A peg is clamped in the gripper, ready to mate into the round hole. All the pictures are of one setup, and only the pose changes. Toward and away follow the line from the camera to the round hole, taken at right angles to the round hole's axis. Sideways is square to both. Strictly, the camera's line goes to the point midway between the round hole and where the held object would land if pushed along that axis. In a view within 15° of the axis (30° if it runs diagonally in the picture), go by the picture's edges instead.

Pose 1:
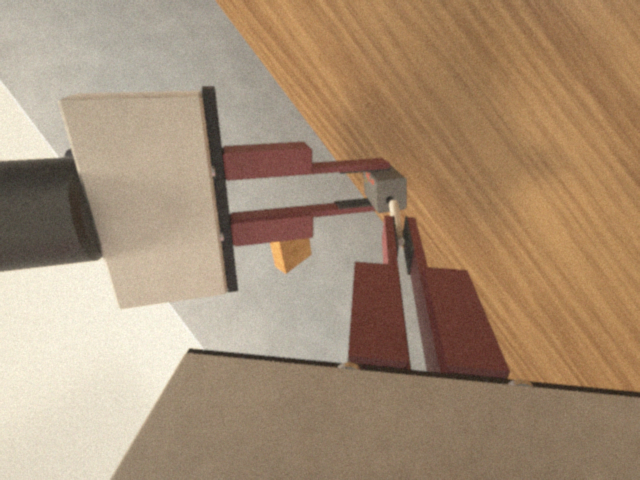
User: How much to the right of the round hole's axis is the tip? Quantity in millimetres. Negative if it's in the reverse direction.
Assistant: -2
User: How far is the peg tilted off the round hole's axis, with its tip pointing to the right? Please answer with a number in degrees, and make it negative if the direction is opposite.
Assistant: 15
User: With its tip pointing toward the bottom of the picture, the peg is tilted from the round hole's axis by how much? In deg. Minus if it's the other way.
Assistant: 0
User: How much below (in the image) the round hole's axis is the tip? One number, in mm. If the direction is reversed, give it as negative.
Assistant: -2
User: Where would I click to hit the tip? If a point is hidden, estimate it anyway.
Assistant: (393, 203)
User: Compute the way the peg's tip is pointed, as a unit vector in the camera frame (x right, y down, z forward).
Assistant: [0.10, -0.46, 0.88]
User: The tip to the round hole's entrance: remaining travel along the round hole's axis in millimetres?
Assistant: 11 mm

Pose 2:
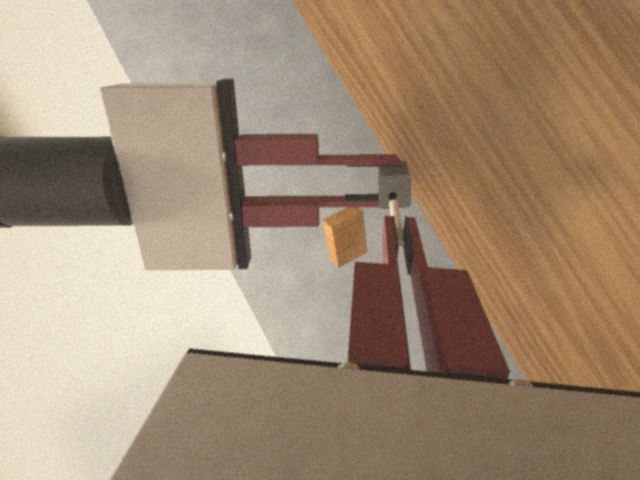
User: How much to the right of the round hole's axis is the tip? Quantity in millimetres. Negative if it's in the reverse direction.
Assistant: 0
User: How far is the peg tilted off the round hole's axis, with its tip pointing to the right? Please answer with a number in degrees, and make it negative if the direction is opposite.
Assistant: 0
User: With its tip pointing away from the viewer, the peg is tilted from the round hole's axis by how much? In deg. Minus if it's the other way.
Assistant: 0
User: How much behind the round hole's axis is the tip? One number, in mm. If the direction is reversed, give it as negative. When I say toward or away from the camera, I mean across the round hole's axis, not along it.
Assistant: 0
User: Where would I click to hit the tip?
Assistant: (393, 203)
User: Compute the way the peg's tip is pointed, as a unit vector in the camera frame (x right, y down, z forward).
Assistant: [0.10, -0.46, 0.88]
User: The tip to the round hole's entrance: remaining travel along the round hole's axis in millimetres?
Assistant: 10 mm

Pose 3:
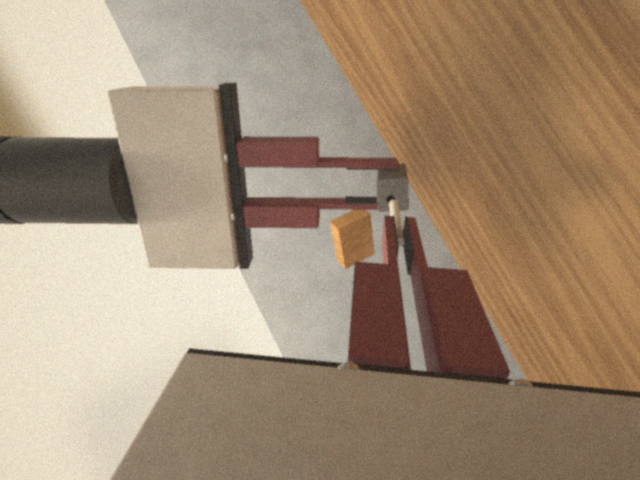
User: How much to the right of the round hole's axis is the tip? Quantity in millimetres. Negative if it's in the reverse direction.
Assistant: 2
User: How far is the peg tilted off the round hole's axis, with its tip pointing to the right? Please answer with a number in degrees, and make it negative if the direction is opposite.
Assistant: -2
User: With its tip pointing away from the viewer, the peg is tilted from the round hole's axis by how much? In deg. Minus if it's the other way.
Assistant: 0
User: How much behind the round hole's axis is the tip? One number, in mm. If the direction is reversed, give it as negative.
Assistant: -2
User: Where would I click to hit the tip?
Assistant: (393, 203)
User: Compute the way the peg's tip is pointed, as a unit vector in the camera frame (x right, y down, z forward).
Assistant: [0.10, -0.46, 0.88]
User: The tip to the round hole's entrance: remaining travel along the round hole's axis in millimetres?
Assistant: 11 mm

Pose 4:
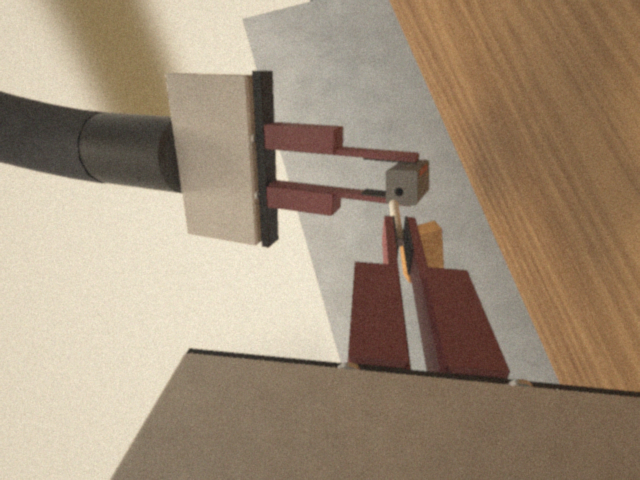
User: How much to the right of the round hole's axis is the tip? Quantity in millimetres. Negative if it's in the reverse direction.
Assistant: 0
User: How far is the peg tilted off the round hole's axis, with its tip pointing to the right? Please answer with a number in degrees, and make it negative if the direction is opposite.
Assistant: -20
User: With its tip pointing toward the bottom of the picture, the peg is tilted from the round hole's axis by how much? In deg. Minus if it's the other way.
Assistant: -3
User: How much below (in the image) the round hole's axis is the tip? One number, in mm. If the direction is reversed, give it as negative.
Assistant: 4
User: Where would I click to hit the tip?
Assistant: (393, 203)
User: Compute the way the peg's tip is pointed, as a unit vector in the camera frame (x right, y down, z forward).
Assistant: [0.10, -0.46, 0.88]
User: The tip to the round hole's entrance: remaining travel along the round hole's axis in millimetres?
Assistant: 7 mm

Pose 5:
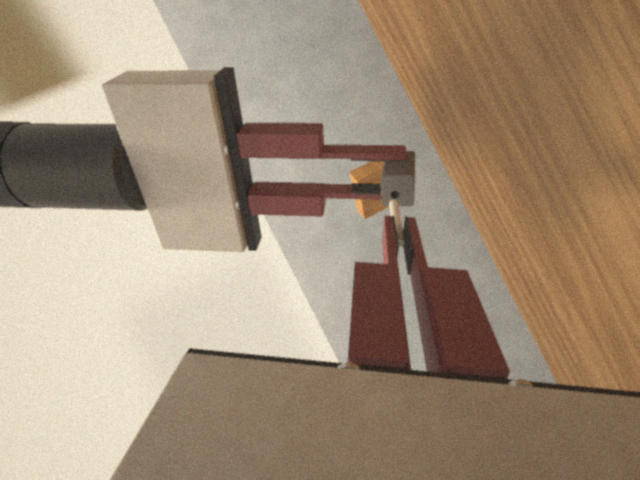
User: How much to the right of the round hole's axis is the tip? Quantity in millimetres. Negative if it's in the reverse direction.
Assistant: 0
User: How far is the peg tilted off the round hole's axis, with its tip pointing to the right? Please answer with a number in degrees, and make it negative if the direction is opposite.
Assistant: -6
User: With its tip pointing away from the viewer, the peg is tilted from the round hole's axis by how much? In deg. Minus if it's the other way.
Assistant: 12
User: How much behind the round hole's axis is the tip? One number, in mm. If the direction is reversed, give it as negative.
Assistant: 1
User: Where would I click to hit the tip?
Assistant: (393, 203)
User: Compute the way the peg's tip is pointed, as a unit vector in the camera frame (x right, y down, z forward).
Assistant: [0.10, -0.46, 0.88]
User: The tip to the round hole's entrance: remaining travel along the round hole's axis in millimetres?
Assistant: 6 mm

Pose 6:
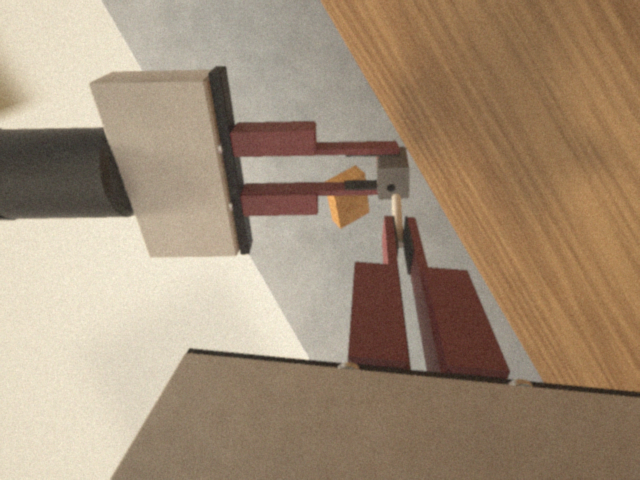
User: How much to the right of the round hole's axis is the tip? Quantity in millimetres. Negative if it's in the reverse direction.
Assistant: 2
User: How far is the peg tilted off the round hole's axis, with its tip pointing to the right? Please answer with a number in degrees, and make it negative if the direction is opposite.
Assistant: 1
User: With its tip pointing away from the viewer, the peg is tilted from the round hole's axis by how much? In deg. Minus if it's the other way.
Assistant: 3
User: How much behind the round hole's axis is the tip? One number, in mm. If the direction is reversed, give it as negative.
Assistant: -1
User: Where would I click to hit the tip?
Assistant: (396, 197)
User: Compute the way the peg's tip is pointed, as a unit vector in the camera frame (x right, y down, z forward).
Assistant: [0.13, -0.55, 0.83]
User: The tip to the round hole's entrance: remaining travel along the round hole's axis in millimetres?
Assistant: 12 mm

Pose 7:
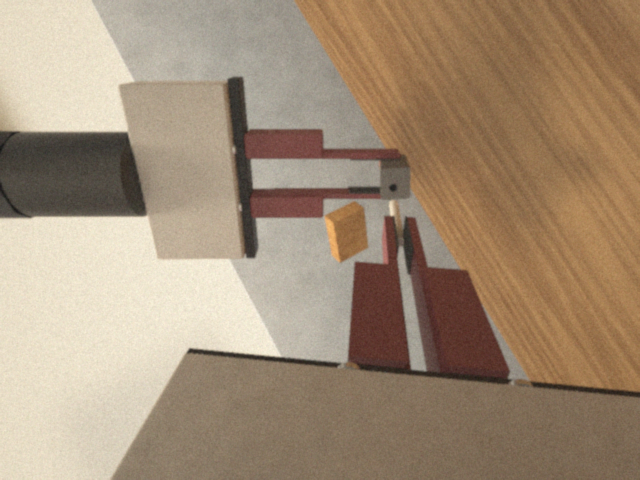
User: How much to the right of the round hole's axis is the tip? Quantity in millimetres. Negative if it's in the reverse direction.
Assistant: -1
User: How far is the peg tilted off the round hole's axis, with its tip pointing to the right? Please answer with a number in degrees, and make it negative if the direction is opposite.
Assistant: 0
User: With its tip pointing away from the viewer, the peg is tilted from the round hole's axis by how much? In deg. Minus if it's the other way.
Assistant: 0
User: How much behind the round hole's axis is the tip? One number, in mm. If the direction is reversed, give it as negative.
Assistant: 0
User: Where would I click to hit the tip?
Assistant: (393, 203)
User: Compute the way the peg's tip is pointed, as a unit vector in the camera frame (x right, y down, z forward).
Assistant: [0.10, -0.46, 0.88]
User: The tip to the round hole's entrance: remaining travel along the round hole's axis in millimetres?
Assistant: 24 mm

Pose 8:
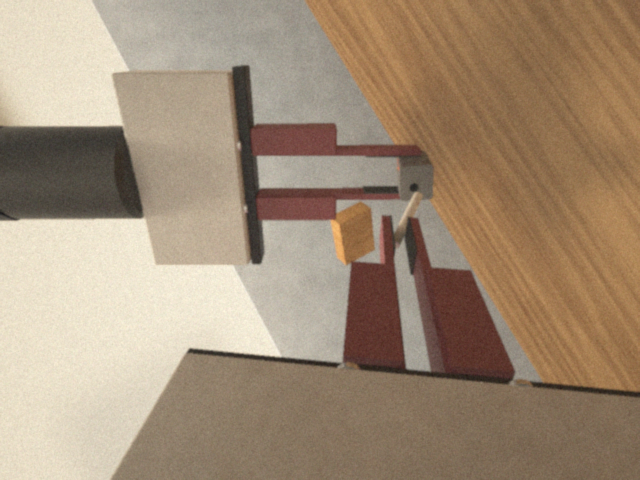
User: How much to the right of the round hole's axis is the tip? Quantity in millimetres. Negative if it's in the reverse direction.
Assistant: 1
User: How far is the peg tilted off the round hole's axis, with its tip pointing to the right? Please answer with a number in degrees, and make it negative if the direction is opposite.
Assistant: 20
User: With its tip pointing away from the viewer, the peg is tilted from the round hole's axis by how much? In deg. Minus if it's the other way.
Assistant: -3
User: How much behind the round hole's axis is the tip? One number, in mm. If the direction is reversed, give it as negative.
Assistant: 2
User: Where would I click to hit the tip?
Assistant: (418, 195)
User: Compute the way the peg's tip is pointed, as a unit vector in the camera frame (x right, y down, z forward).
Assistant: [0.40, -0.56, 0.72]
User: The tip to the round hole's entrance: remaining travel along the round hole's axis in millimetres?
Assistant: 8 mm
